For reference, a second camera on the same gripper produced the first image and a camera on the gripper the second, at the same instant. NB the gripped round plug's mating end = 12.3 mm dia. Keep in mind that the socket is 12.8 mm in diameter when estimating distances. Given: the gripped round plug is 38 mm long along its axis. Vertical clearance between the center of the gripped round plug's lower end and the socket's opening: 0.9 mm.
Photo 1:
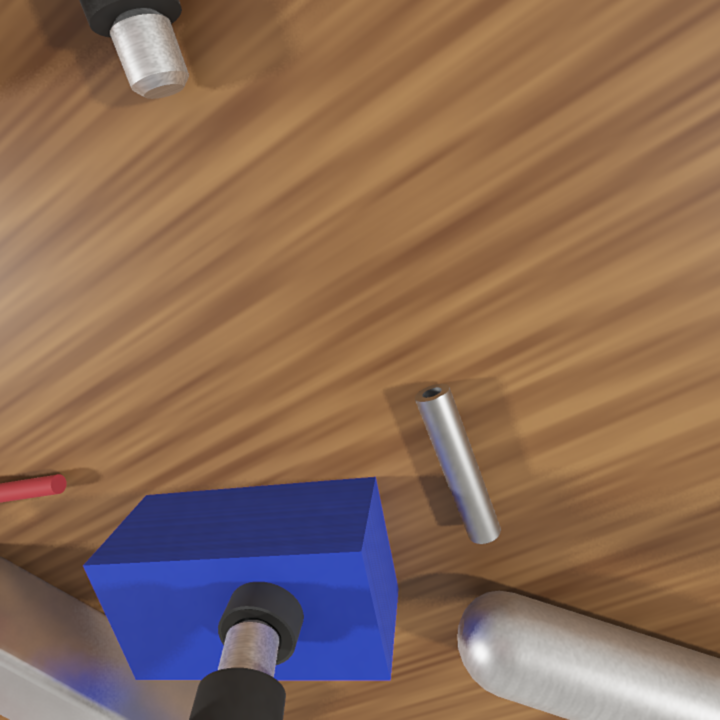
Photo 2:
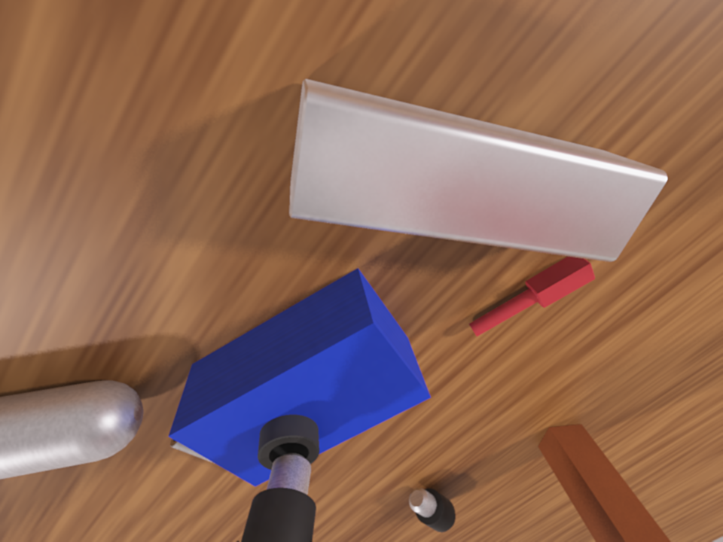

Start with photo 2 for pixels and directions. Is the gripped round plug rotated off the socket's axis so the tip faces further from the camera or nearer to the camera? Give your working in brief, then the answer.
If it were straight, the gripped round plug would be seen about 59° from end-on
It's seen about 57° from end-on
Its back end leans 59 - 57 = 2° nearer to the camera, so its tip points further from the camera
Answer: Further

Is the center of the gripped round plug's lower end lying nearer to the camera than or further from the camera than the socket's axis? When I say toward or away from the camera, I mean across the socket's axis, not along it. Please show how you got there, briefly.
Photo 2: tip at (293, 461), socket at (289, 454)
Photo 1: tip at (254, 631), socket at (256, 637)
Let g be the gap along the axis, d the offset away from photo 2's camera, and s the offset to the right in photo 2
s ≈ 1.3 mm
In photo 2 it looks 2.2 mm out along the axis: 0.85 g + 0.53 d = 2.2
In photo 1 it looks -1.0 mm out along the axis: 0.8 g - 0.6 d - 0.06 s = -1.0
Solving: g = 0.9 mm, d = 2.7 mm
Answer: Further

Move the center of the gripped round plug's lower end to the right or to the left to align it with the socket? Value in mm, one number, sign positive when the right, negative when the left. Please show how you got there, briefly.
Tip at (293, 461), socket at (289, 454)
Gap along the axis ≈ 0.9 mm
Pushed straight in, it lands at (293, 459)
Its miss has a component of 4.0 px to the right
Scale that way ≈ 3.15 px/mm
Offset = 4.0 / 3.15 = 1.3 mm
Answer: -1.3

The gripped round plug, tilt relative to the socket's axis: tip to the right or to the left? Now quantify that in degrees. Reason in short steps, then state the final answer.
Tip at (293, 461)
20 mm back along its center line: (279, 529)
If it were straight, that would be at (292, 530)
The difference has a component of 13.1 px to the left
At about 3.72 px/mm, that's 13.1 / 3.72 = 3.5 mm
Its back end leans asin(3.5 / 20) = 10° that way, so its tip points to the right
Answer: Right, 10°

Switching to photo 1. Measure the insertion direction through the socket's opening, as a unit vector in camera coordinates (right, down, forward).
[0.14, -0.35, 0.92]

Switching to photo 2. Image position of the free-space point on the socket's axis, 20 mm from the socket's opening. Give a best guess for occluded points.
(287, 522)

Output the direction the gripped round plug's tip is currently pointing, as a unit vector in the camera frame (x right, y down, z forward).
[0.00, -0.47, 0.88]

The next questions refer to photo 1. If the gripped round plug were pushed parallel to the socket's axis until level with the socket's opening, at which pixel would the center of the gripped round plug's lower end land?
(255, 628)

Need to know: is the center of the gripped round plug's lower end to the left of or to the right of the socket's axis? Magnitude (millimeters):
Left, 1.0 mm

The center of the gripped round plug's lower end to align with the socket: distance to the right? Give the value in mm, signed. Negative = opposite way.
1.0
